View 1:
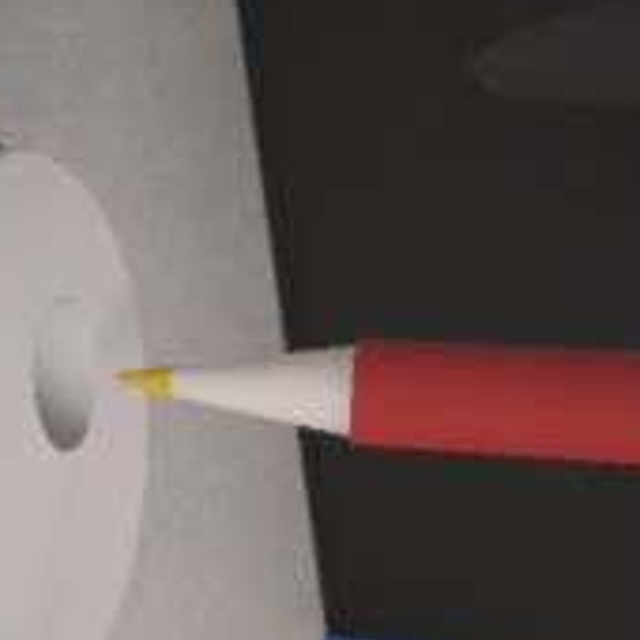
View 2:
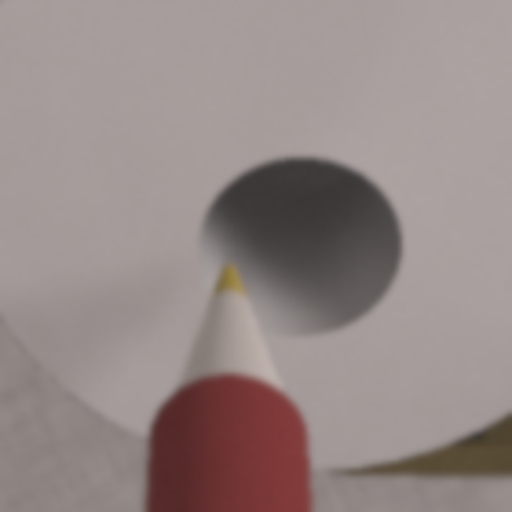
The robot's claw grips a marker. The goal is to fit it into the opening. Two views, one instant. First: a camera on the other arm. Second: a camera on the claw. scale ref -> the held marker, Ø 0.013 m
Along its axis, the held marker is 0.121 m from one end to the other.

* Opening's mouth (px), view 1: [67, 375]
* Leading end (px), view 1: [117, 377]
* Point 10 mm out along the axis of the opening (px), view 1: [145, 376]
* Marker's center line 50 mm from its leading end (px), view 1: [512, 401]
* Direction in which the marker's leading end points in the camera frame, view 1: [-0.99, -0.08, 0.15]
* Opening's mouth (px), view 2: [299, 248]
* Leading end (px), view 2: [228, 270]
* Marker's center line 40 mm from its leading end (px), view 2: [228, 503]
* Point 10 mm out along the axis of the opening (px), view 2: [304, 302]
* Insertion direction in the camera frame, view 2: [0.01, -0.52, 0.85]
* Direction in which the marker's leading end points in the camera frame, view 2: [0.02, -0.49, 0.87]
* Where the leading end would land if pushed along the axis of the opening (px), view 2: [228, 249]
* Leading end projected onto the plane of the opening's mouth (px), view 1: [88, 377]
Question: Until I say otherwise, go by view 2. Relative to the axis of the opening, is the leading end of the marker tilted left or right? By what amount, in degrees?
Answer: Right, 0.6°
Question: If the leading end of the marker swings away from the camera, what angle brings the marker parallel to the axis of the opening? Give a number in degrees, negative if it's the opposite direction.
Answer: -2.3
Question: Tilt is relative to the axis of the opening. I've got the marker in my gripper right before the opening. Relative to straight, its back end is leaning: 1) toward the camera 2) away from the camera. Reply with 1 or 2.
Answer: 1
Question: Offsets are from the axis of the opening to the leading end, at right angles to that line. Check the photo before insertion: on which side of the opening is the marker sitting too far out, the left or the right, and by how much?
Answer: The left, 7 mm
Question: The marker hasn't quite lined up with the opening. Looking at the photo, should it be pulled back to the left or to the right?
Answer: It should be pulled back to the right.
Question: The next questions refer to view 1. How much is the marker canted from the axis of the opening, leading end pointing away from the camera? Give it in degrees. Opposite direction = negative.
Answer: -0.6
